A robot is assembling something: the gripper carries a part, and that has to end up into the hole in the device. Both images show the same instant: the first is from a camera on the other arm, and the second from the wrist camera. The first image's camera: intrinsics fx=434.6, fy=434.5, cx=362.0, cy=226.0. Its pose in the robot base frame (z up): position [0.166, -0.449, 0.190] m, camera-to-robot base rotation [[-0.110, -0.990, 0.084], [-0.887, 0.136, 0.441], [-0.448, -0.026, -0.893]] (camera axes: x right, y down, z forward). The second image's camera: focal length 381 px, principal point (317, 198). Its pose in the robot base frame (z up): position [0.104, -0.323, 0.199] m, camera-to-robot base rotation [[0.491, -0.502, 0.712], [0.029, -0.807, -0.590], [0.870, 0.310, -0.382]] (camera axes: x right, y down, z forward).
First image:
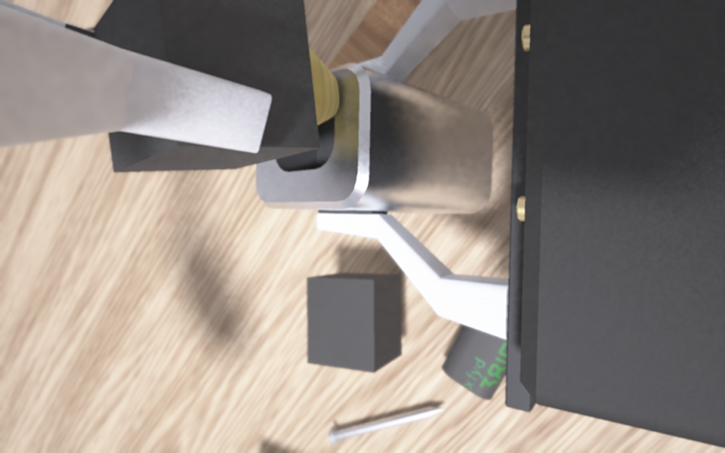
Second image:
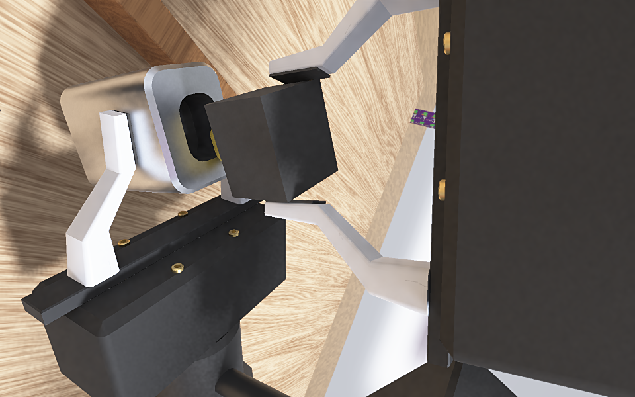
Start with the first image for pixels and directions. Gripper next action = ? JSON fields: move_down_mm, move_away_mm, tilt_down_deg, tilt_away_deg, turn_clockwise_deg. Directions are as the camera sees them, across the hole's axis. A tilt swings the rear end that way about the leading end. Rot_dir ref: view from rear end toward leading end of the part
{"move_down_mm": 9.6, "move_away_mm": 5.2, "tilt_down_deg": -7, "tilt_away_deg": 1, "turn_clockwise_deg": 3}

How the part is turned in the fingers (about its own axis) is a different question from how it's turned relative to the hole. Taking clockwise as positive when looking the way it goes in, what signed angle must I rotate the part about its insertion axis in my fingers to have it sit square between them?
25°

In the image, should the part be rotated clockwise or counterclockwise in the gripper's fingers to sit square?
clockwise

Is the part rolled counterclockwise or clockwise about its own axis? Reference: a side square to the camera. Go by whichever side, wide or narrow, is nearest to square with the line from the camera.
Counterclockwise
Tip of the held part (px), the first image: (319, 99)
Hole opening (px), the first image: (302, 135)
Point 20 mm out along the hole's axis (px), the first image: (232, 122)
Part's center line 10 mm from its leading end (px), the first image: (285, 95)
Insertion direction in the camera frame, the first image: [0.70, 0.00, 0.71]
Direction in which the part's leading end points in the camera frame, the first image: [0.71, -0.12, 0.69]
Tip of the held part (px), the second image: (223, 142)
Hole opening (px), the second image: (203, 127)
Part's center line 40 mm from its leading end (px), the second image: (296, 138)
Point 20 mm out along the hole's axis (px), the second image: (241, 124)
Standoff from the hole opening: 0.9 mm
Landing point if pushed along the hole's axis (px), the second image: (222, 142)
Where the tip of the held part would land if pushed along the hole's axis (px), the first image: (321, 100)

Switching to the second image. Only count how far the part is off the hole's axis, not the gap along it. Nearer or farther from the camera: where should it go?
nearer

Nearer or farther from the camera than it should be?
farther
